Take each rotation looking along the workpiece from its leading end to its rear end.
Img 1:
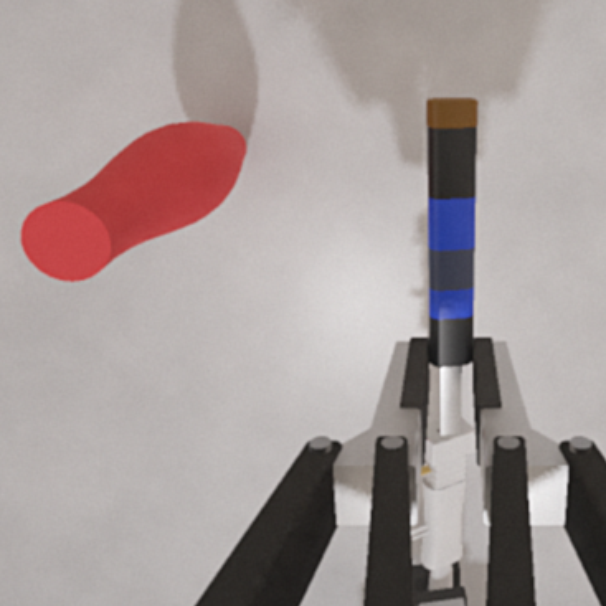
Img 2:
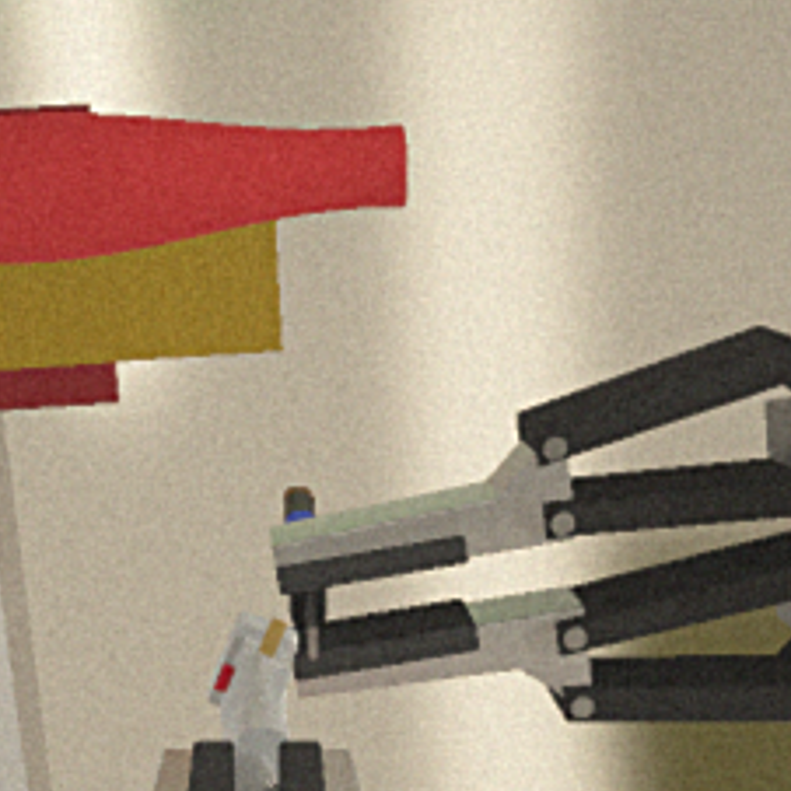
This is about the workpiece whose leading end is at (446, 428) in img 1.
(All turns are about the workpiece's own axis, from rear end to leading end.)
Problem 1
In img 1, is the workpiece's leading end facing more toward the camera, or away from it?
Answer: toward
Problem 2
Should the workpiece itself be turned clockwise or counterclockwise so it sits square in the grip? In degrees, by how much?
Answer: clockwise, 22°
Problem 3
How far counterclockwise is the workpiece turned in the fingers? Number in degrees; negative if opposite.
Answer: 22
